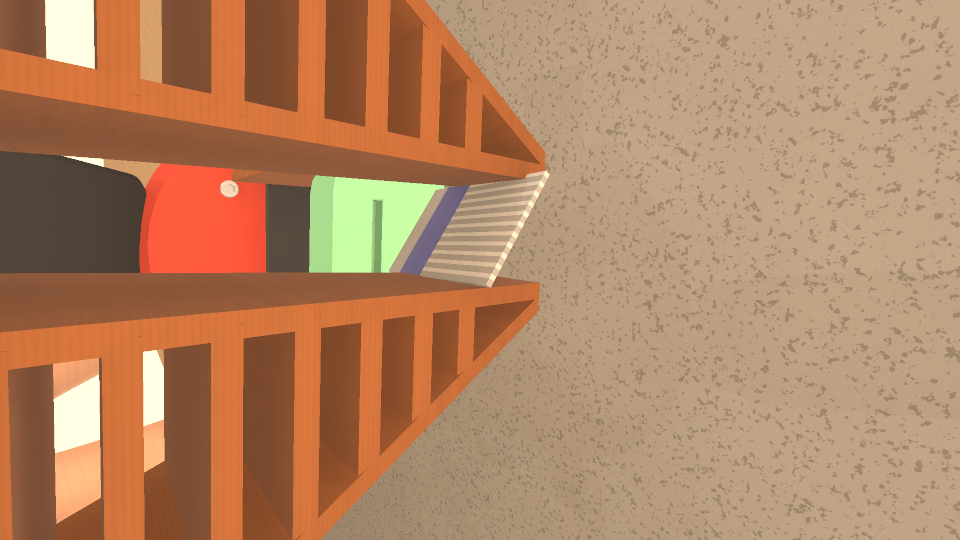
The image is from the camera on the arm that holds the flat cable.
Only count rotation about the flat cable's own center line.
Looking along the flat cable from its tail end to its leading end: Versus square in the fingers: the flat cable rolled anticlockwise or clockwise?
clockwise
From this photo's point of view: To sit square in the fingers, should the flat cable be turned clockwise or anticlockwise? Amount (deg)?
anticlockwise, 31 degrees
